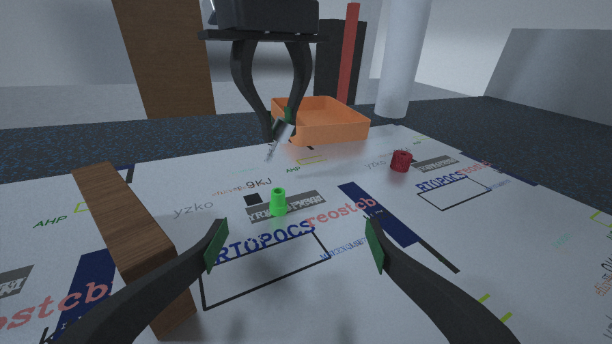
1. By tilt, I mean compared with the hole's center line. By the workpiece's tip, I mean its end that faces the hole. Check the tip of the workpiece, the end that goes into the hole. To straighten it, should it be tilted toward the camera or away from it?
Away from it
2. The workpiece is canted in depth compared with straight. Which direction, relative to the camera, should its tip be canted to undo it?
Away from the camera
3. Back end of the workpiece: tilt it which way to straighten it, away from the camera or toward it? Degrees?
Toward the camera, 6°
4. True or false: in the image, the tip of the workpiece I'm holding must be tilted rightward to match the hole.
True
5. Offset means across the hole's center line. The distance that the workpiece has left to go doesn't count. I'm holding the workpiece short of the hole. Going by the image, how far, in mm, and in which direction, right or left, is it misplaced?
10 mm, left
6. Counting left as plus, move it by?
-10 mm
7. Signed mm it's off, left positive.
10 mm
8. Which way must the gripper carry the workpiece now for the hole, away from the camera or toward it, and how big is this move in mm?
Toward the camera, 54 mm.
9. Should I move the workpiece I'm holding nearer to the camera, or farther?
I should move it nearer.
